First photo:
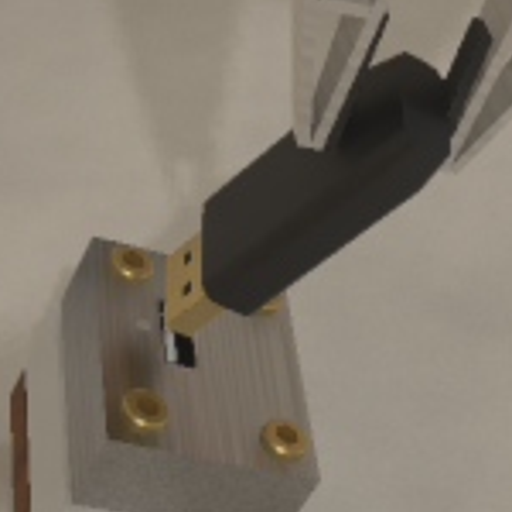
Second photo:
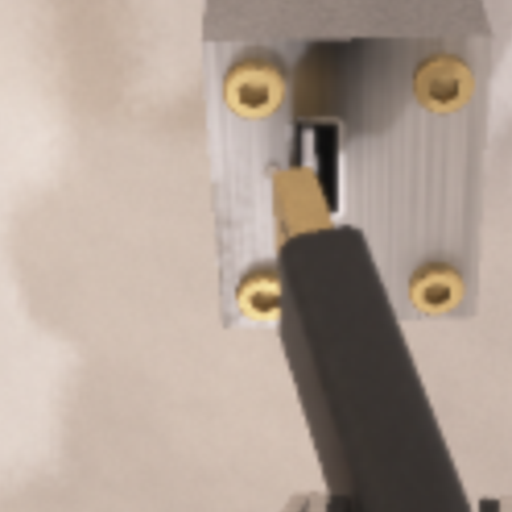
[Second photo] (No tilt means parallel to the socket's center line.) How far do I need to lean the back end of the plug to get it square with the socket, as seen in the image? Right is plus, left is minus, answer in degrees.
-12.5°

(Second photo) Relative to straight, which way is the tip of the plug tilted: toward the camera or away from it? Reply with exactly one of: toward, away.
toward

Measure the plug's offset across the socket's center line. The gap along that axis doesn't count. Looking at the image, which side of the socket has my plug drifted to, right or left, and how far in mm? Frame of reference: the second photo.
Left, 3 mm
